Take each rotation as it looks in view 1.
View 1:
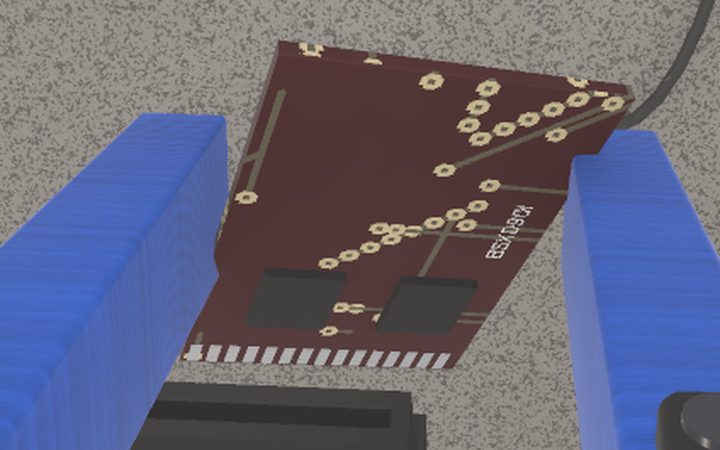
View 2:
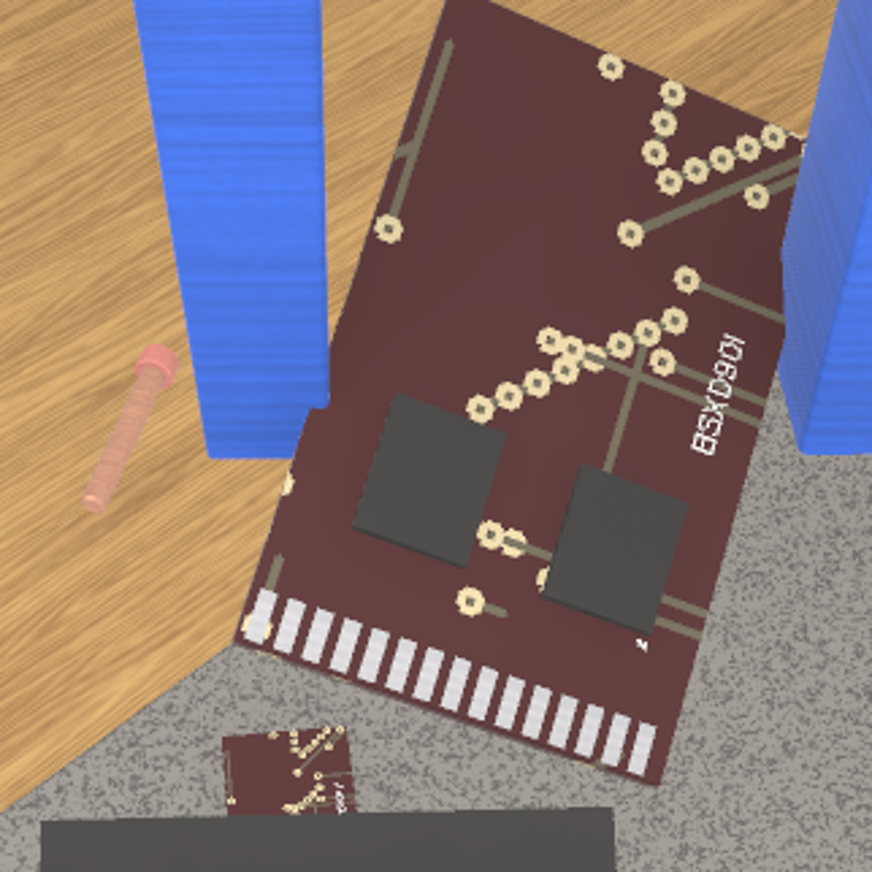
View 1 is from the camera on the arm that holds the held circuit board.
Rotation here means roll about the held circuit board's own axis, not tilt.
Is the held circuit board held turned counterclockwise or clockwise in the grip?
Counterclockwise
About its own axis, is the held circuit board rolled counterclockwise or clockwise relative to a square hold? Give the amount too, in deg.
Counterclockwise, 10 degrees
